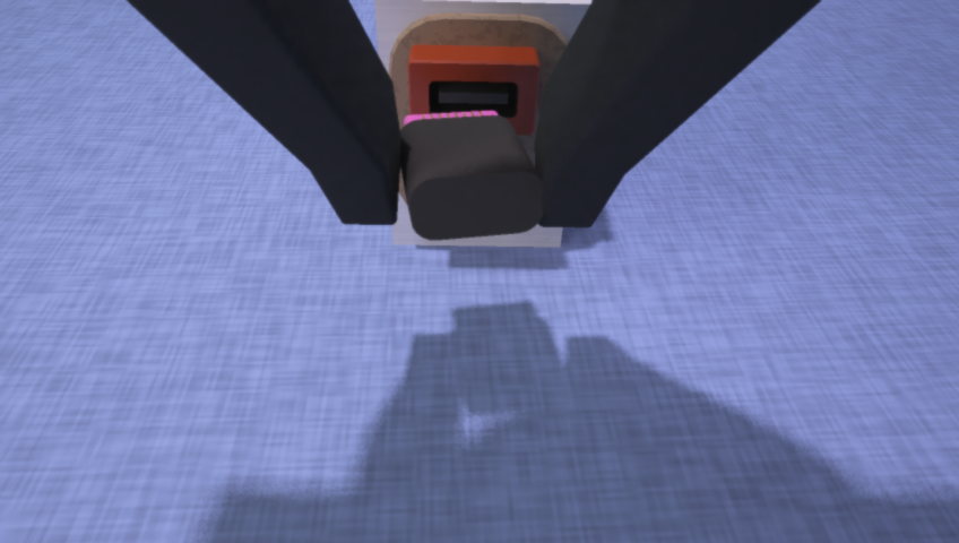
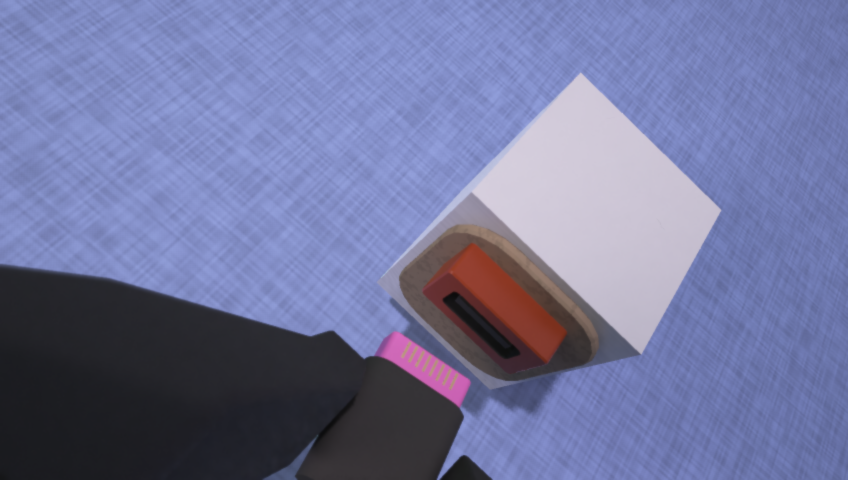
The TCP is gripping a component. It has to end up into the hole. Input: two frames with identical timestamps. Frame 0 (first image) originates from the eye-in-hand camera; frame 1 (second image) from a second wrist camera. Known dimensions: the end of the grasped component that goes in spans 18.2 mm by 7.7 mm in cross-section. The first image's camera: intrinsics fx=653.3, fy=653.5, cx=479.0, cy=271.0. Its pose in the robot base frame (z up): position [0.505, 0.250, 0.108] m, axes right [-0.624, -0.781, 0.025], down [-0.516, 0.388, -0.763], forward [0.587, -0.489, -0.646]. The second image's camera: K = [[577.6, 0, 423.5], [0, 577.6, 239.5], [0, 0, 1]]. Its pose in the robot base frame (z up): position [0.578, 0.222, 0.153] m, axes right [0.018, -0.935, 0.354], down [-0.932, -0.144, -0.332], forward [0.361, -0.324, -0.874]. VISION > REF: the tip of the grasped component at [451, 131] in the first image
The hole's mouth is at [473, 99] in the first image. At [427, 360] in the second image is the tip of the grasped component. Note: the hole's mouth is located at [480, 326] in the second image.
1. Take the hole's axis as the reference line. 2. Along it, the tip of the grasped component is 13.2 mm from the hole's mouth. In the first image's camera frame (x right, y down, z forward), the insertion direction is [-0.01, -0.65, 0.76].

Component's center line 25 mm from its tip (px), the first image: [473, 192]
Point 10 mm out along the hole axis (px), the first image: [473, 122]
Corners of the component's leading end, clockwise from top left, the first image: [403, 115], [497, 109], [496, 146], [405, 152]
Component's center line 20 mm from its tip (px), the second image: [378, 455]
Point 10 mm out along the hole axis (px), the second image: [452, 362]
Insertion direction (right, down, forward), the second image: [0.59, -0.64, 0.48]
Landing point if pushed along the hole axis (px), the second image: [464, 312]
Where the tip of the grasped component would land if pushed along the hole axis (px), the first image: [452, 100]

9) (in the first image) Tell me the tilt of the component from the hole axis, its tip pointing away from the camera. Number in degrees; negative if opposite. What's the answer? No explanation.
5

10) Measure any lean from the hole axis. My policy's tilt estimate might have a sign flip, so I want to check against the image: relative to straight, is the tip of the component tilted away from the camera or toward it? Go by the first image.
The tip is tilted away from the camera.

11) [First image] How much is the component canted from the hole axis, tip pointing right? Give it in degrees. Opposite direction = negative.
-10
